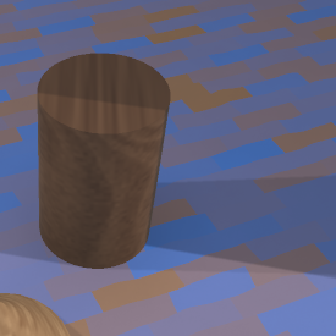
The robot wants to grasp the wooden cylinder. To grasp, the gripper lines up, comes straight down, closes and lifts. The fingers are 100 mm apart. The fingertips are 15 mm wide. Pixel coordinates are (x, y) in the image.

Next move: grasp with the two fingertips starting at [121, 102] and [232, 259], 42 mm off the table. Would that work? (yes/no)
no
